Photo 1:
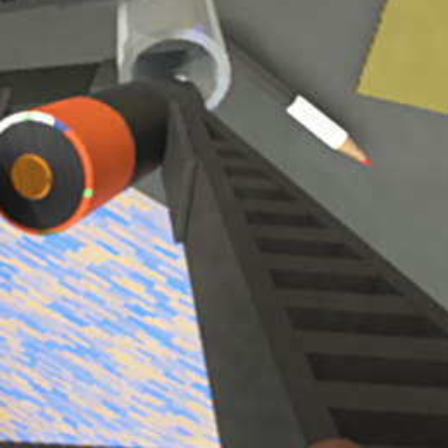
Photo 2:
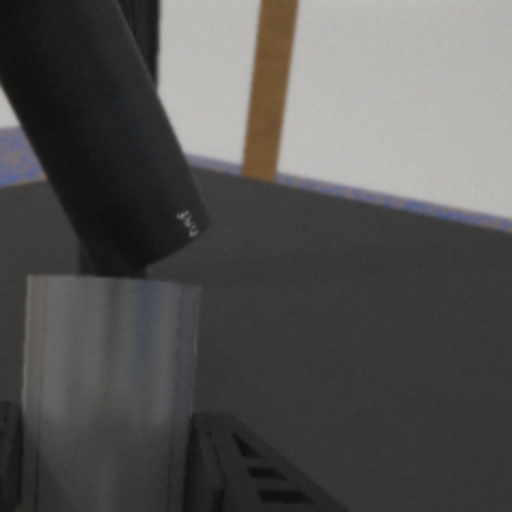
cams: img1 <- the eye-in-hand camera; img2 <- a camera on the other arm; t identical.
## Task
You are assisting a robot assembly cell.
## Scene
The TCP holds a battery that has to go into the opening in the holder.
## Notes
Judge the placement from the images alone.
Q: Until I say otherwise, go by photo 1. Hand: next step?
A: Swing the battery's rear end 19 deg right and 29 deg away from the camera, pivoting on its tip. Shift the battery 3 mm right and 7 mm toward the camera. Then slide it straight in.
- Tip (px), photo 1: (167, 112)
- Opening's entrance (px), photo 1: (174, 77)
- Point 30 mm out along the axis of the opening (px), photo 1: (184, 149)
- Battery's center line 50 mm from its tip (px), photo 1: (85, 151)
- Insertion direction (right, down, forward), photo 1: [0.00, -0.56, 0.83]
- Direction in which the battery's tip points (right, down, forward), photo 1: [0.39, -0.14, 0.91]
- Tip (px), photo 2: (154, 247)
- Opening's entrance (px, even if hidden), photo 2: (114, 281)
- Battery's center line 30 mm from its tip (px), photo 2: (69, 69)
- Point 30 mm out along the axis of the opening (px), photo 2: (124, 96)
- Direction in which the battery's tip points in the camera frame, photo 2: [0.43, 0.82, 0.37]
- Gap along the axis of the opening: 6 mm
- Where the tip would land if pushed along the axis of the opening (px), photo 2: (152, 282)
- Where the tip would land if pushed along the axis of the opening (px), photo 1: (166, 99)

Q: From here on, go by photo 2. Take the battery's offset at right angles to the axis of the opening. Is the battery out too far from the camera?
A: No

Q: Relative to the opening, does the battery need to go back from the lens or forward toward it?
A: Back from the lens, 3 mm.
